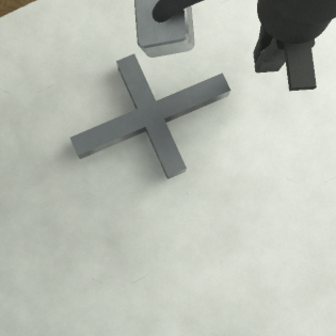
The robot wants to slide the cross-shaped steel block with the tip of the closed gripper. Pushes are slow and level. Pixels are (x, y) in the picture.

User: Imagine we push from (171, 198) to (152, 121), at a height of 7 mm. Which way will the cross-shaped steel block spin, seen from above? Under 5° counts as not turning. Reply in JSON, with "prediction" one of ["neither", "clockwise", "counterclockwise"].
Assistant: {"prediction": "neither"}
